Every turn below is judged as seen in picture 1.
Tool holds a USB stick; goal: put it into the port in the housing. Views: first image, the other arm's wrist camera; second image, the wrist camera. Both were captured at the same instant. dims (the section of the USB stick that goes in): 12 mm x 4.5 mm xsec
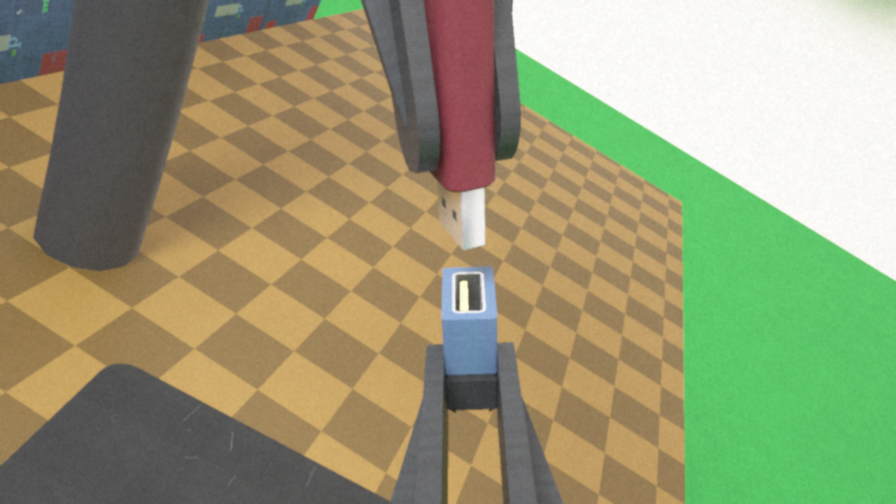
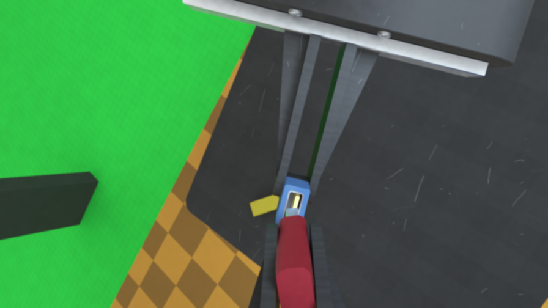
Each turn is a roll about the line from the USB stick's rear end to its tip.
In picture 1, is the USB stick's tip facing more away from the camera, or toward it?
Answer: away
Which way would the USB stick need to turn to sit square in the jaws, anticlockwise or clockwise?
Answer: clockwise
